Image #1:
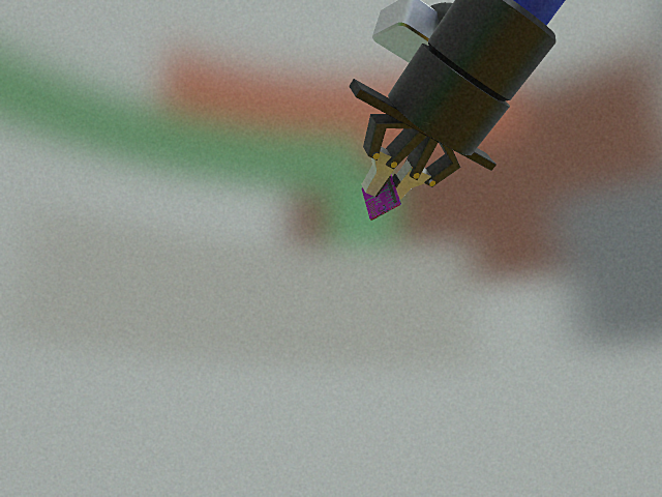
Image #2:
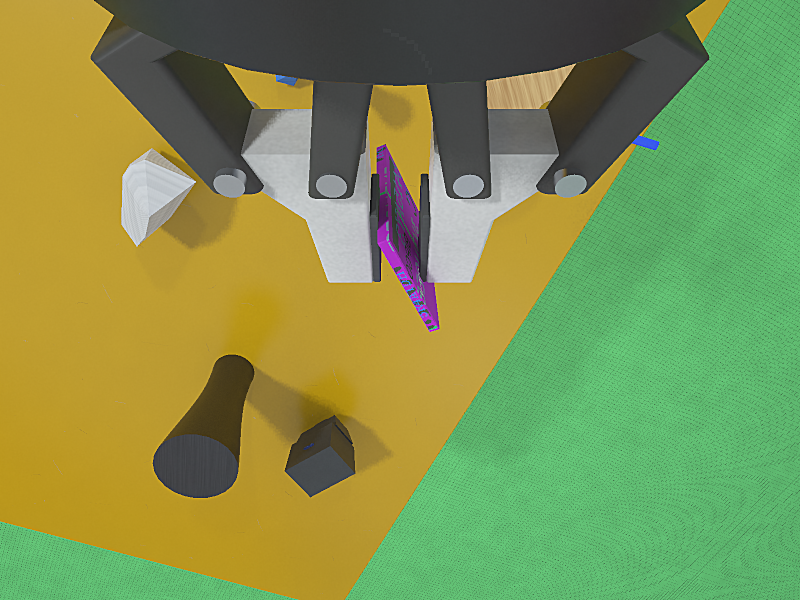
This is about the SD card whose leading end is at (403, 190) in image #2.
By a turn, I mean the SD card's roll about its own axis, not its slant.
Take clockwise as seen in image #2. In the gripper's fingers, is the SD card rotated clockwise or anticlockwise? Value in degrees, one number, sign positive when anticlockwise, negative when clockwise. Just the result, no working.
23.2
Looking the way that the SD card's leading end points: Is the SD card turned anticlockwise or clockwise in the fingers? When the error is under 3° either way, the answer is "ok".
anticlockwise
